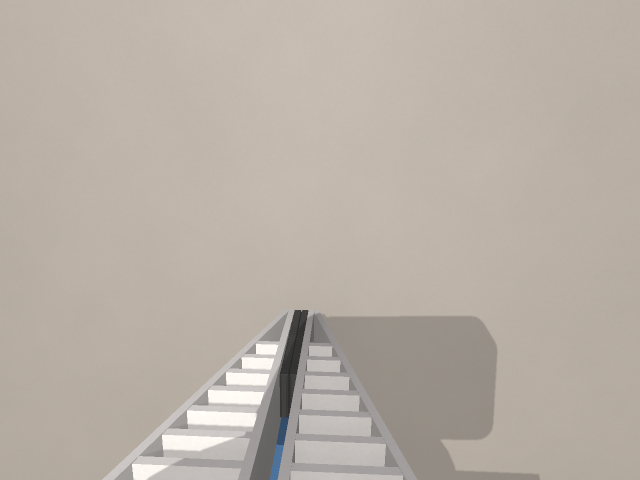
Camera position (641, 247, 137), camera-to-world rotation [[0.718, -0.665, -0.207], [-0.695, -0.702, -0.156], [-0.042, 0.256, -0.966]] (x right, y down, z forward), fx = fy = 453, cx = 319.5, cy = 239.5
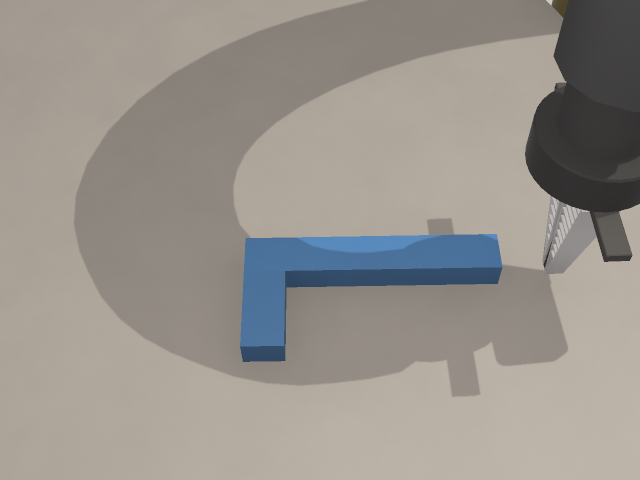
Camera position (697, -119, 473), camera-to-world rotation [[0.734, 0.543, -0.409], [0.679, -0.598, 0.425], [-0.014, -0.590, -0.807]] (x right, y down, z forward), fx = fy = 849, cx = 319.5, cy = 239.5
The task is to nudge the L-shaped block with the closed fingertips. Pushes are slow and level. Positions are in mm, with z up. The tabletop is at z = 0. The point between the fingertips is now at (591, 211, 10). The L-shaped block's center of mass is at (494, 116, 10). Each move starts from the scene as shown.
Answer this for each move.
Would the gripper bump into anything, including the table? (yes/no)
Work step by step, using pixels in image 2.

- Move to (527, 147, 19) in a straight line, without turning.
Path of the gripper's tip: (552, 267) to (416, 264)
Height above the table: 10 mm to 19 mm
After 30 mm, a finger hits the L-shaped block at (499, 253).
Answer: yes

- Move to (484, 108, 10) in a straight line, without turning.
Path of the gripper's tip: (552, 267) to (327, 273)
Height above the table: 10 mm to 10 mm
After 30 mm, a finger hits the L-shaped block at (499, 252).
Answer: yes
